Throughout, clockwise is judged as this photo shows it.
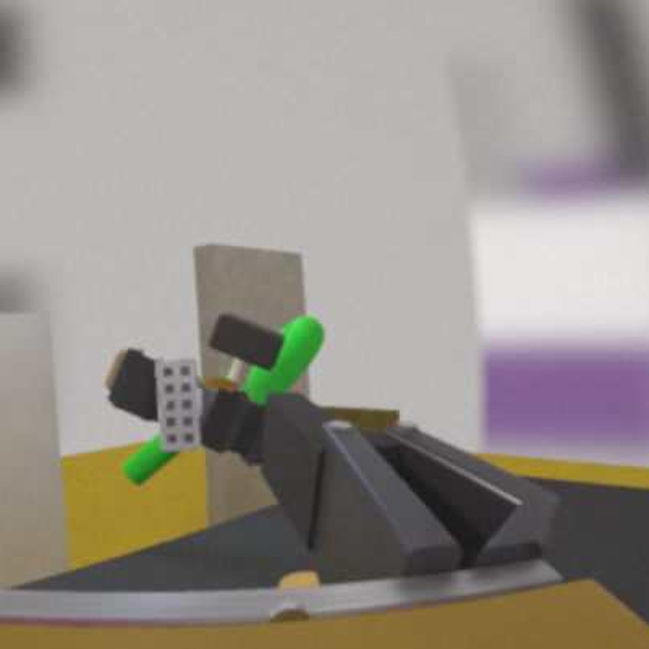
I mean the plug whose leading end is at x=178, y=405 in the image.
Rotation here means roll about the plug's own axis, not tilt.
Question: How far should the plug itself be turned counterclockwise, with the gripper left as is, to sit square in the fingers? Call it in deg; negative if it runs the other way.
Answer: -26
